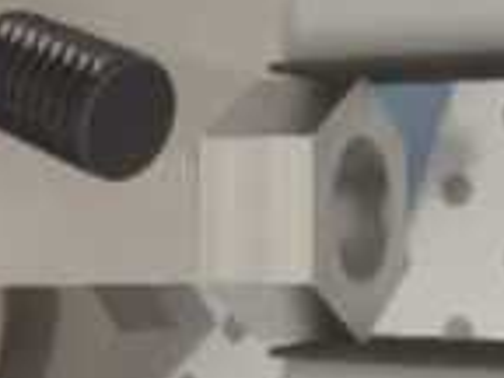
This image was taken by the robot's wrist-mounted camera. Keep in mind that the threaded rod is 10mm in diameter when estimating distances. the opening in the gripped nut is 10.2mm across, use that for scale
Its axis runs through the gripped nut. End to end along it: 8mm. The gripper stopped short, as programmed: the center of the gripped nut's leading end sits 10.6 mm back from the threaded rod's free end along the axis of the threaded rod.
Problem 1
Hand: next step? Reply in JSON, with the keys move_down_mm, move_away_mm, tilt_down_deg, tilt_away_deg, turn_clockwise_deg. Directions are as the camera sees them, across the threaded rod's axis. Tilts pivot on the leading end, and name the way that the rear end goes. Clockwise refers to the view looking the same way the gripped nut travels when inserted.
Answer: {"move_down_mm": -2.2, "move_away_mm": -3.9, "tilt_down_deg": 21, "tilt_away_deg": -6, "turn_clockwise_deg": 0}
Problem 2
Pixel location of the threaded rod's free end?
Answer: (132,121)
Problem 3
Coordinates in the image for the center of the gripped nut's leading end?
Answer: (253,210)
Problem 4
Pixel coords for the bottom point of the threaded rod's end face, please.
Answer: (105,181)
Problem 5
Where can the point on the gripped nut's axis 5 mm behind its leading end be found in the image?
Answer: (316,210)
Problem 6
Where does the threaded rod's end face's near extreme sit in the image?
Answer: (90,102)
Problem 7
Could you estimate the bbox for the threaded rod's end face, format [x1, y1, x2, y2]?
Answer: [82, 58, 178, 183]
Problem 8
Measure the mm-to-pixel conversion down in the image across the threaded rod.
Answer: 13.6
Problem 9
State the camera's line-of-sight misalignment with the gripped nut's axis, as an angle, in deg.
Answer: 61°
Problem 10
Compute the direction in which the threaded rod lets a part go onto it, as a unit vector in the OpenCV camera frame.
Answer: [-0.80, -0.33, 0.50]
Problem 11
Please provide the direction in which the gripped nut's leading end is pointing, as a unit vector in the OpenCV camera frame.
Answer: [-0.93, 0.00, 0.37]
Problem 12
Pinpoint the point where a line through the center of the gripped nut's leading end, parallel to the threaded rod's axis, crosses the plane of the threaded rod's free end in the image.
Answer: (151,163)
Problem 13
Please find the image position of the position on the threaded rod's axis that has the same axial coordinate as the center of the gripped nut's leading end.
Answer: (236,166)
